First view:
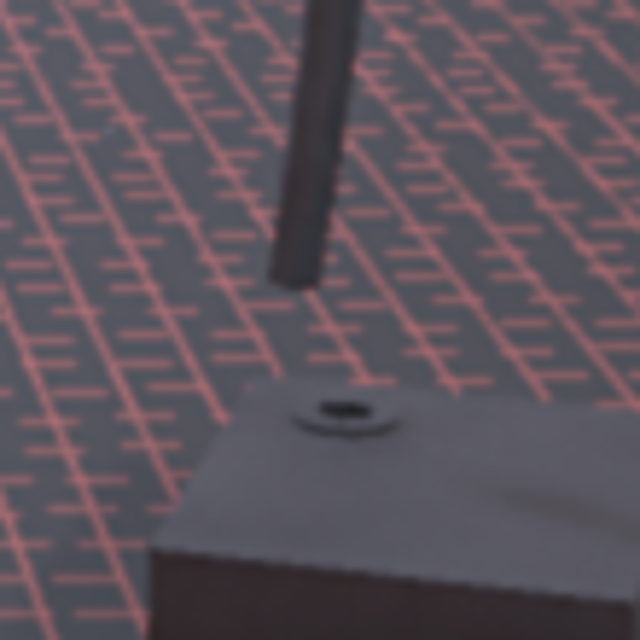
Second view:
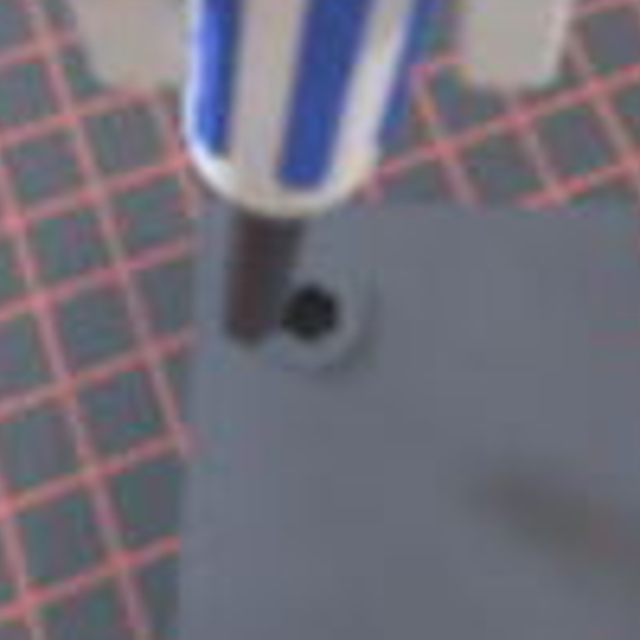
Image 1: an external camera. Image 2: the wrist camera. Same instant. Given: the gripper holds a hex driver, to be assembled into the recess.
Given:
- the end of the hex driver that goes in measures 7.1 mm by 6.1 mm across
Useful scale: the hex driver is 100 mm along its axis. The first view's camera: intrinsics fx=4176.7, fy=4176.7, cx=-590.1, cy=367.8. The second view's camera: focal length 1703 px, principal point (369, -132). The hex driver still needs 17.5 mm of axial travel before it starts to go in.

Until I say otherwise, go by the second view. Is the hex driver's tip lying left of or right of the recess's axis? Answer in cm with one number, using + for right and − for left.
-0.59
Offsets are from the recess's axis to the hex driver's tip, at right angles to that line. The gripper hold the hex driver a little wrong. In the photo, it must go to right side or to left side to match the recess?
Right side
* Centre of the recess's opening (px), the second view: (309, 313)
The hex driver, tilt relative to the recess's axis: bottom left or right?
Left
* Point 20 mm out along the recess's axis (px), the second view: (307, 264)
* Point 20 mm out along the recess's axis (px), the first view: (351, 256)
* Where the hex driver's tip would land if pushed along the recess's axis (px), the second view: (257, 355)
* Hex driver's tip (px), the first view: (294, 284)
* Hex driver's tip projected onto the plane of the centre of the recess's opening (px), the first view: (289, 418)
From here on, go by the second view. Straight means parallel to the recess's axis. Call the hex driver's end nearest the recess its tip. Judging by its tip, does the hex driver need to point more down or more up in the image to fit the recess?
up
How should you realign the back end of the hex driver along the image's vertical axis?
Tilt it down
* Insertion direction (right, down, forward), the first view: [0.03, 0.94, 0.33]
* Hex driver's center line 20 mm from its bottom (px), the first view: (316, 126)
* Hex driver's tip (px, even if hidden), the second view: (251, 317)
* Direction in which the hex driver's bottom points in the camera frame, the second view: [-0.11, 0.51, 0.85]
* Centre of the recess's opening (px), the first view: (345, 410)
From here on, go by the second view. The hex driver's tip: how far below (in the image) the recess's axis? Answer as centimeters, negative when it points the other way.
0.50
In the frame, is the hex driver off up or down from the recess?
down
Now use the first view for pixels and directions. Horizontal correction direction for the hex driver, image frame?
right
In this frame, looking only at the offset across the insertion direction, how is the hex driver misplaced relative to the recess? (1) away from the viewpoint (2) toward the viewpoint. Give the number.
2
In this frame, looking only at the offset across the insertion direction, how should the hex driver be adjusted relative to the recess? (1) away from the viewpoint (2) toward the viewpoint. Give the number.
1
